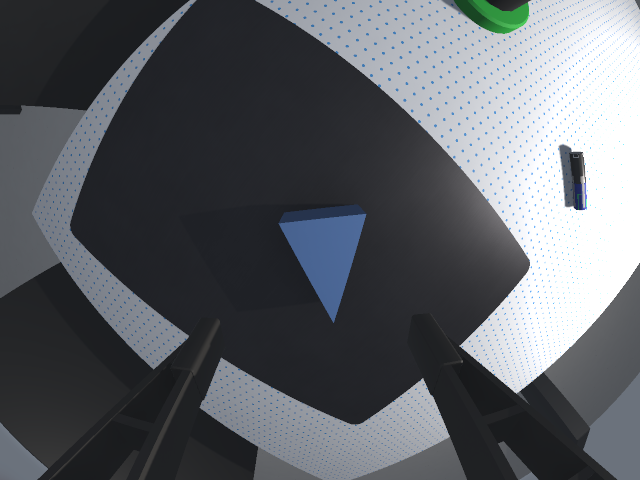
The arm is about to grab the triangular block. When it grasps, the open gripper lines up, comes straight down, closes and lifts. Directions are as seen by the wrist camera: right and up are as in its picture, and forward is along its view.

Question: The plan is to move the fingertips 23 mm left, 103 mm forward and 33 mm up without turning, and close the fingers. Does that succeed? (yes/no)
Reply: no
